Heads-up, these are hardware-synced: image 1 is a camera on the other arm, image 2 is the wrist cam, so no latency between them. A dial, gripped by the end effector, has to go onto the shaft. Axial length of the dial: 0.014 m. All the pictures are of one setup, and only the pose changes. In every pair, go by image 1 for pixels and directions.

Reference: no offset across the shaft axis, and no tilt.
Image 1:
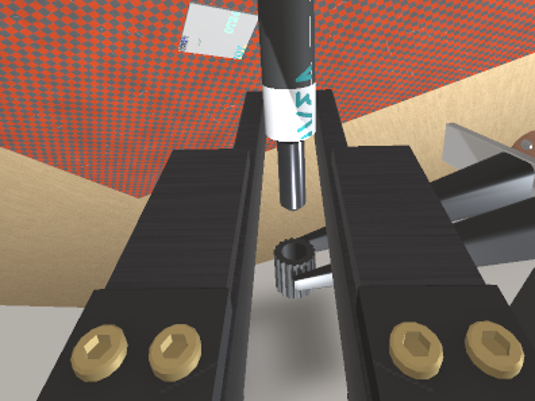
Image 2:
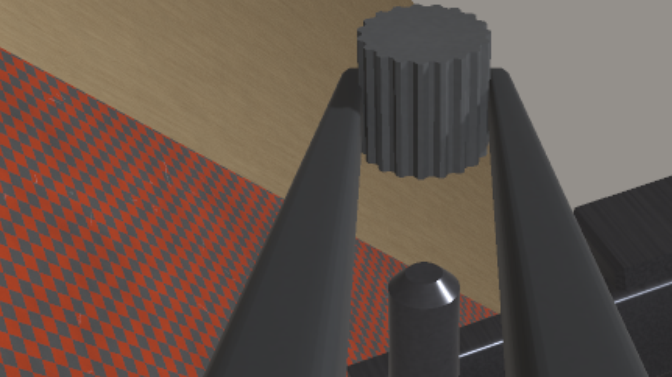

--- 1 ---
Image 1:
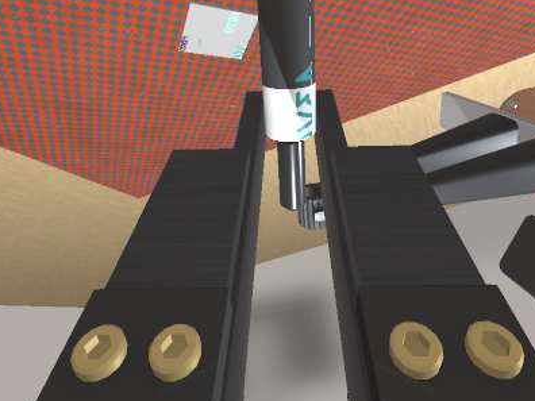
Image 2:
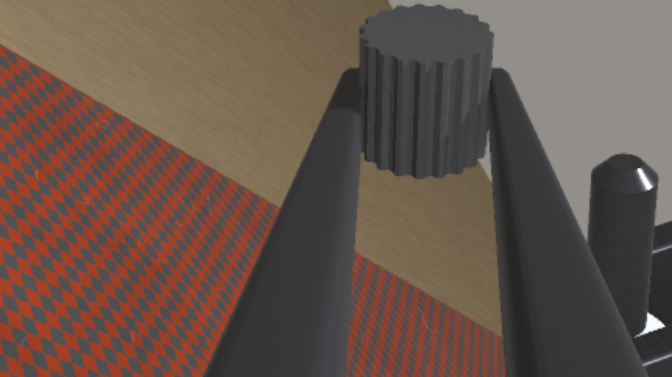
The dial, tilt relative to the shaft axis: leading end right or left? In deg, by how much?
2 deg left
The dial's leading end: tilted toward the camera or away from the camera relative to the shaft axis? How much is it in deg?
1 deg away
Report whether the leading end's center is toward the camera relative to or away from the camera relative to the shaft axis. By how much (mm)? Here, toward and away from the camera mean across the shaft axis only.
30.0 mm away
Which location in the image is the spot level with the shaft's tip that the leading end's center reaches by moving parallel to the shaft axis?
[313, 164]

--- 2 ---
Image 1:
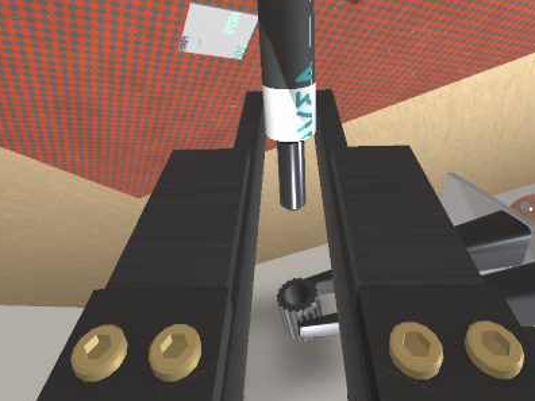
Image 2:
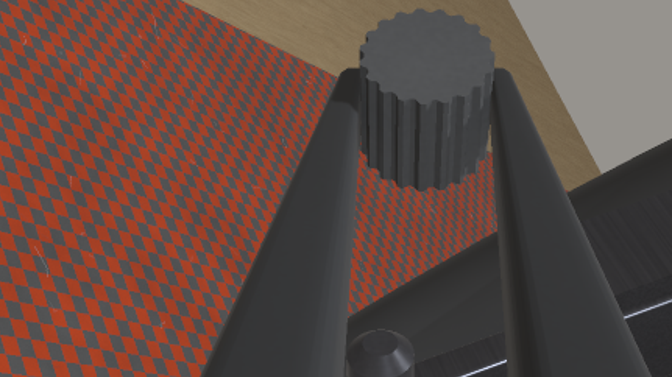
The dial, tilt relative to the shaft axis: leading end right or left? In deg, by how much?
9 deg left
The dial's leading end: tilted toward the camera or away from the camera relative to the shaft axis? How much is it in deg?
3 deg toward
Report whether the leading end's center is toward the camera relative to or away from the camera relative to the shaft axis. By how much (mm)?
5.3 mm toward
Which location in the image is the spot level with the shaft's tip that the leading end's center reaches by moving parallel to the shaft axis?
[294, 216]

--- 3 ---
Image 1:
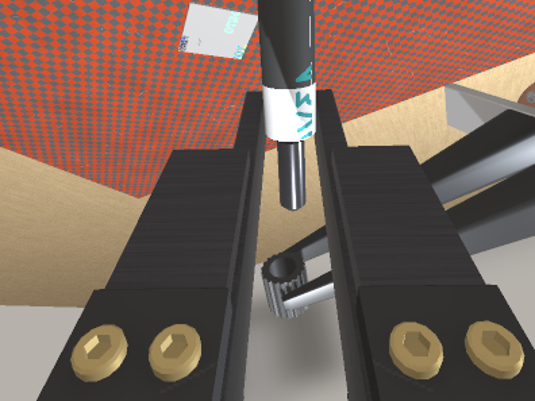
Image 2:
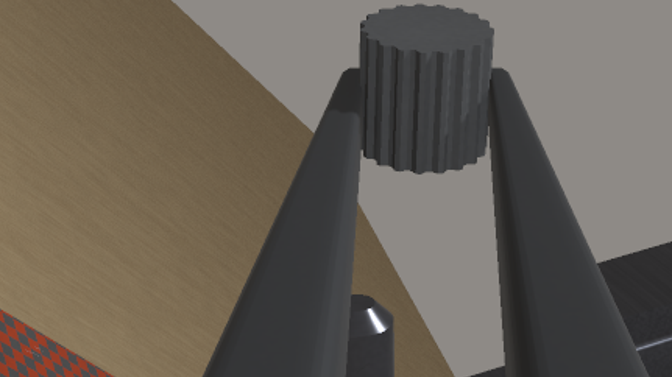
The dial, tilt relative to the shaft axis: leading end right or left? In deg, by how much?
7 deg left
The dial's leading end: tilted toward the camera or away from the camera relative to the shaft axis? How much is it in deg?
0 deg
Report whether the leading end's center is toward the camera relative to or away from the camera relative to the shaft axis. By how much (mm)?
8.9 mm toward
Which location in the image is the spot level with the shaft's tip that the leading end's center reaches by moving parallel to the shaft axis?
[280, 224]

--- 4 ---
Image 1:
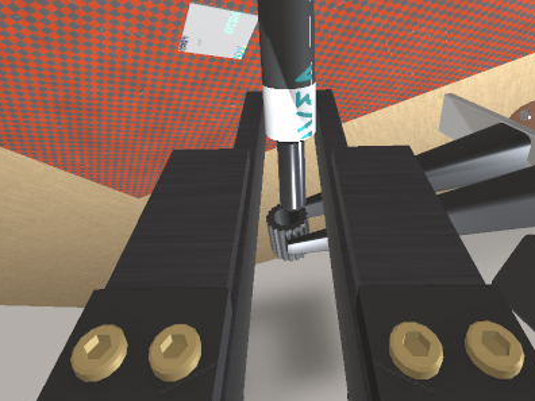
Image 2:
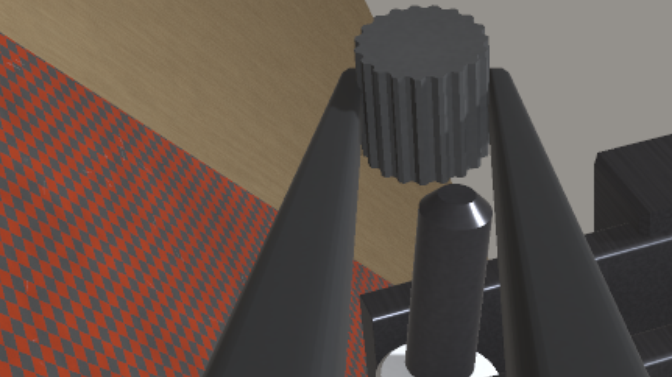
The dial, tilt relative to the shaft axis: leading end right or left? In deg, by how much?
5 deg left
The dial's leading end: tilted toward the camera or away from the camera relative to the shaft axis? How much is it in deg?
8 deg toward
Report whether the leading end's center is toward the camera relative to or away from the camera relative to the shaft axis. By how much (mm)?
3.4 mm away
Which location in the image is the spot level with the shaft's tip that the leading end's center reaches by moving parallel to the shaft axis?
[286, 201]
